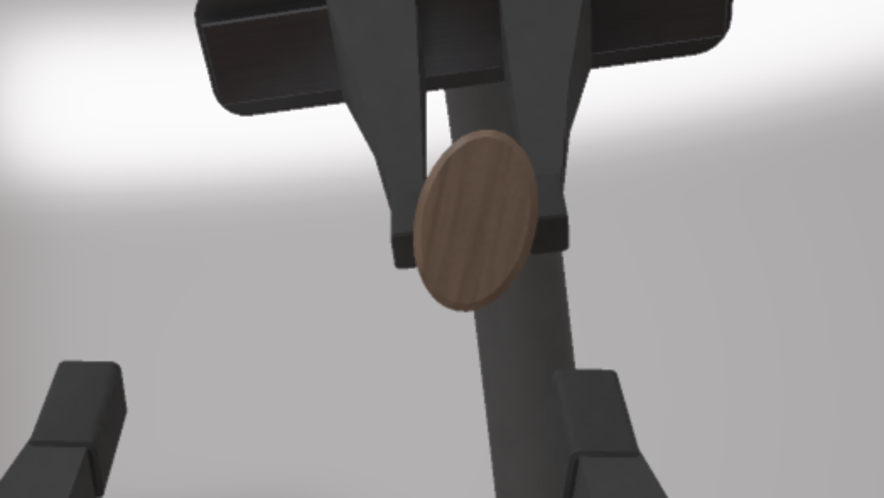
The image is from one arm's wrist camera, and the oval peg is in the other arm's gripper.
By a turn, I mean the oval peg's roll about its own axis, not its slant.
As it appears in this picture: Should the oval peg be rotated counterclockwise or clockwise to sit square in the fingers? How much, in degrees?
counterclockwise, 17°
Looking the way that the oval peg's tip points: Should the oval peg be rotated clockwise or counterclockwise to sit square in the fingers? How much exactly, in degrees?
clockwise, 17°
